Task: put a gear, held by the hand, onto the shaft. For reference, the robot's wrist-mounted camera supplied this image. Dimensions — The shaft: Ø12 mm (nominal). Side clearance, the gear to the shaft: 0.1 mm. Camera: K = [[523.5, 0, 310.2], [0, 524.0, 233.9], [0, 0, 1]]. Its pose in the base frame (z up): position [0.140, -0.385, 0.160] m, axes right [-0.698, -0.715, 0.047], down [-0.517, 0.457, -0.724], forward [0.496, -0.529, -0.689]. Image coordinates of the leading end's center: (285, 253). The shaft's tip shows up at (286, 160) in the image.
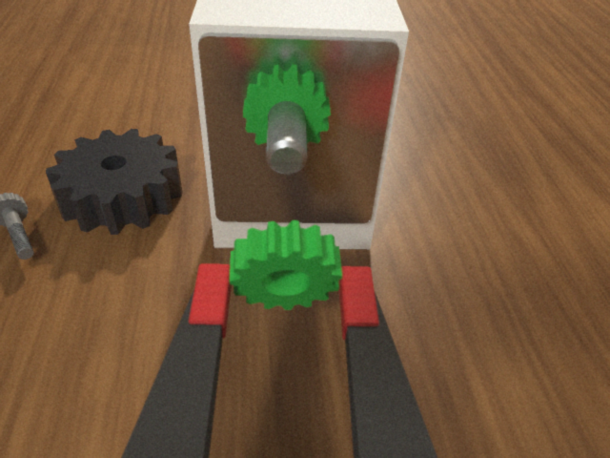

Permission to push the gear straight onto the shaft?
Not yet. Tilt the gear's rear end 10° toward the camera, pivoting on its leading end. Move the gear 8.6 mm toward the camera. Then slide it straight on.
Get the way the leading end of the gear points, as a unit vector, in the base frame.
[0.75, -0.64, 0.17]
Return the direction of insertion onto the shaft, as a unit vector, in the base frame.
[0.74, -0.68, 0.00]
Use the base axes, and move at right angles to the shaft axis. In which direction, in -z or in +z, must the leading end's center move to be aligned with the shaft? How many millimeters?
8.6 mm +z
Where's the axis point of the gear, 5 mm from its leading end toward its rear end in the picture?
(285, 269)
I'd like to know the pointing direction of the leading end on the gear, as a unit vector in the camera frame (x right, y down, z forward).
[-0.06, -0.80, 0.59]
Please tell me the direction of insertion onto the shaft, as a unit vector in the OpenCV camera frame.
[-0.03, -0.69, 0.72]
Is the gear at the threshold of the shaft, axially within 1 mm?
no
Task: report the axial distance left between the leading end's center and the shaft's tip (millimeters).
29.3
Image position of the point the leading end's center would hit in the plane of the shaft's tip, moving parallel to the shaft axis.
(285, 183)
